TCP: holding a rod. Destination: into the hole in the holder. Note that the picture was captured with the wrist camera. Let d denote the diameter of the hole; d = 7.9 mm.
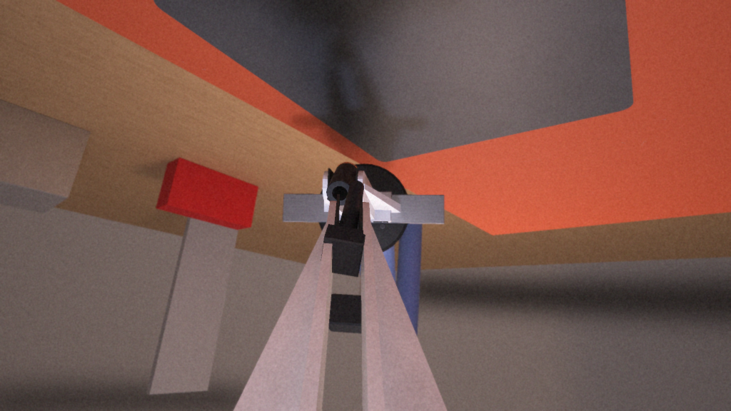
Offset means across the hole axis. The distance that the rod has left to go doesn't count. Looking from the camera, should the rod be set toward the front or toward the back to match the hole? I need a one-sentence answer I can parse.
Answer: It should be set toward the back.
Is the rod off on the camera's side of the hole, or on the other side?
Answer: the camera's side
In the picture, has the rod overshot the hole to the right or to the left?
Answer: It has overshot to the right.
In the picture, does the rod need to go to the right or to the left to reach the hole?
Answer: It needs to go to the left.
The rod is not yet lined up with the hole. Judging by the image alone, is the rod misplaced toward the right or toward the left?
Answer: Toward the right
